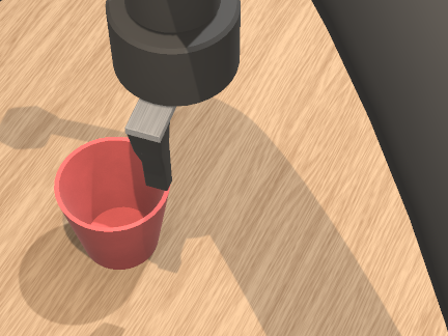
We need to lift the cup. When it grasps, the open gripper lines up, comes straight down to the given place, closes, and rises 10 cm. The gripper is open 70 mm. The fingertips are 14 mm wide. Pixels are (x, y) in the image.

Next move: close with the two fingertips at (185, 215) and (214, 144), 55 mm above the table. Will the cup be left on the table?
Yes.
